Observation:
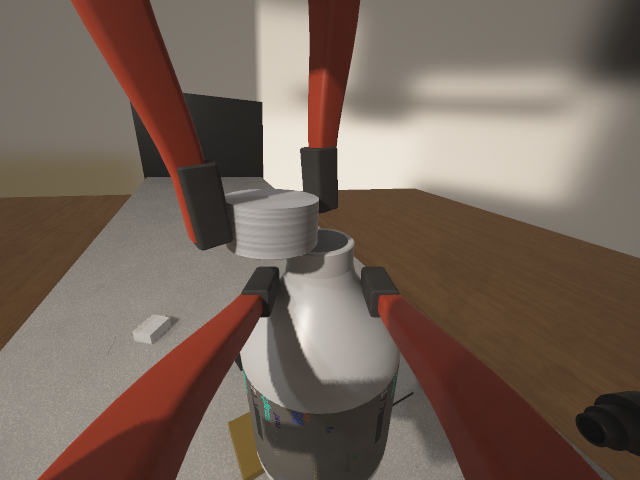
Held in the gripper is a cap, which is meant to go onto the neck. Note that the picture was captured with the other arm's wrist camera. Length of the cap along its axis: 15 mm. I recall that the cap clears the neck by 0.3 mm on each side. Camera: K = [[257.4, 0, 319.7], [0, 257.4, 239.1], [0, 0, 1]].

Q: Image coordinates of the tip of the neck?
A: x=319, y=239

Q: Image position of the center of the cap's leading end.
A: x=272, y=241

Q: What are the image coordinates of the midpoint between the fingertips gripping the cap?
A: x=274, y=222

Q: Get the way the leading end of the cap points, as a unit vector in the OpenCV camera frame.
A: [-0.05, 0.93, 0.35]

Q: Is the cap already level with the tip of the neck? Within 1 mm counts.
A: No

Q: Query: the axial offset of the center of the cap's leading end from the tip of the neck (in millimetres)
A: 4.5 mm

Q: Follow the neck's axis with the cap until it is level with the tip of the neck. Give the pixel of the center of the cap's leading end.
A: x=273, y=253

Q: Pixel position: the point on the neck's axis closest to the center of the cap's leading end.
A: x=319, y=228

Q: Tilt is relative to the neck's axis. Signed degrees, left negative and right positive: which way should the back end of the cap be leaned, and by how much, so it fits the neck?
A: -3°

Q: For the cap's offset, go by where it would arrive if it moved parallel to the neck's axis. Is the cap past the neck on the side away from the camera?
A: No

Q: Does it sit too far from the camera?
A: No.

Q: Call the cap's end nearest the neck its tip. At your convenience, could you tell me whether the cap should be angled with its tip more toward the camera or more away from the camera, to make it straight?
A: Away

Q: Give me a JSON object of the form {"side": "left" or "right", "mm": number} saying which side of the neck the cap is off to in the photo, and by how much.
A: {"side": "left", "mm": 16.5}
